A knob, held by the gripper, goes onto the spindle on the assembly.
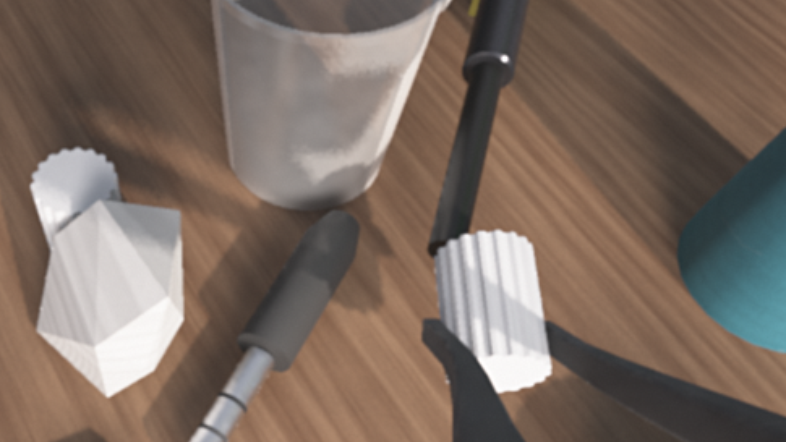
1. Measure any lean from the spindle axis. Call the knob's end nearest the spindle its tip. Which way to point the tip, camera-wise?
Away from the camera.
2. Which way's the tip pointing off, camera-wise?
Toward the camera.
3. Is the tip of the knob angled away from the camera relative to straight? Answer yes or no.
no
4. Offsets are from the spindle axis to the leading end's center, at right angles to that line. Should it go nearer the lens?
No
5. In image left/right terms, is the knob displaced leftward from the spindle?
No
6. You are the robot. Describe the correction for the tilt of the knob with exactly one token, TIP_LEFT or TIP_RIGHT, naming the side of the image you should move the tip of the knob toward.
TIP_RIGHT
